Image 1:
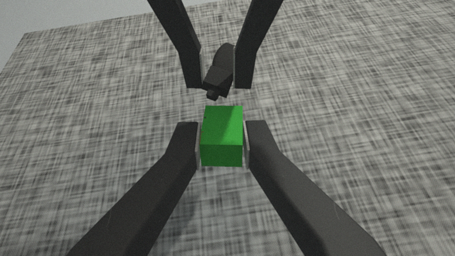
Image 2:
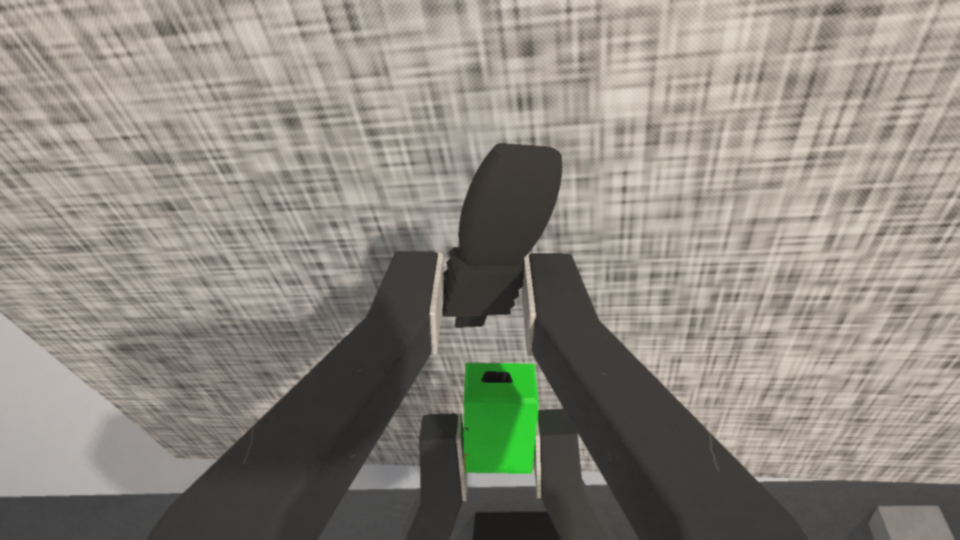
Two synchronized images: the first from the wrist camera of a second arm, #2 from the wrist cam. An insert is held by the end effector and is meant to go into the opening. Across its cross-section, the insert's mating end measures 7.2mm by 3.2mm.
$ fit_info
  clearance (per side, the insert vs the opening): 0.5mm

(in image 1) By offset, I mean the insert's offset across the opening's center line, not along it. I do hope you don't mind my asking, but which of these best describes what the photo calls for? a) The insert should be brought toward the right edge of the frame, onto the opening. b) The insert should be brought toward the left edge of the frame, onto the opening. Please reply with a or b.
a

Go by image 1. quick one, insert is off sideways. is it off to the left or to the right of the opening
to the left

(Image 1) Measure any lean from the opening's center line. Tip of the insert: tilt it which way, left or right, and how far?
12° to the right

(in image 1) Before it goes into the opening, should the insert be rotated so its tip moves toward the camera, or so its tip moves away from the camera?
It should be rotated so its tip moves toward the camera.

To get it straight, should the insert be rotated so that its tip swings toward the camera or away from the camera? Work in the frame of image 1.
Toward the camera

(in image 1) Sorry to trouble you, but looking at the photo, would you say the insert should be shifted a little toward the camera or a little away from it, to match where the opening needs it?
toward

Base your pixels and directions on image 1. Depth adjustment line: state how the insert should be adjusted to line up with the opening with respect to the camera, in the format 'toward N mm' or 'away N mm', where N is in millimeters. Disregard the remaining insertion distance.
toward 1.4 mm
